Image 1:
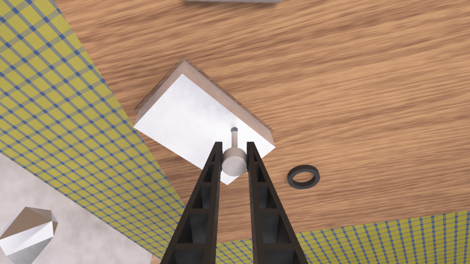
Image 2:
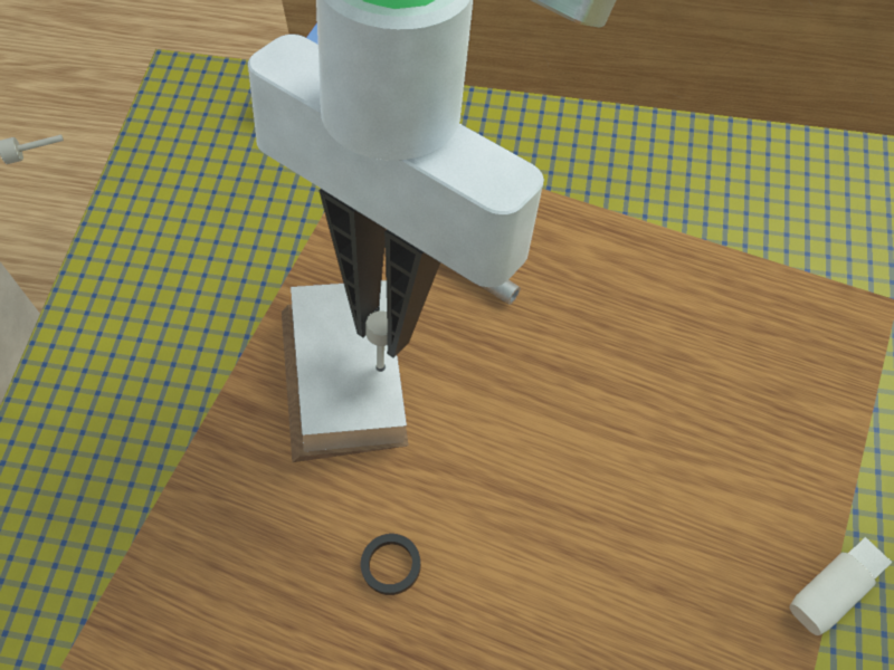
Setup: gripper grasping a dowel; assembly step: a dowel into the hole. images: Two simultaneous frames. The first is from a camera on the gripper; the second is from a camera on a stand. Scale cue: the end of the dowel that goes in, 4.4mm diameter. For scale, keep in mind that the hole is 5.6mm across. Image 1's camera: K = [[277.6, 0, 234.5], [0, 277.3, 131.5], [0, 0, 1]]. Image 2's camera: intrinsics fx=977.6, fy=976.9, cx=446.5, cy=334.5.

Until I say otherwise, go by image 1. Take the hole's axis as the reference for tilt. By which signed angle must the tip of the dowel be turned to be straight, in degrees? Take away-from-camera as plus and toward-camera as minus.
-5°

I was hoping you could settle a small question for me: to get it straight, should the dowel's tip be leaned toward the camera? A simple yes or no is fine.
Yes

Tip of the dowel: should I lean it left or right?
Left.

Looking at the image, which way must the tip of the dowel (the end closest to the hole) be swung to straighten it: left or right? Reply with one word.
left
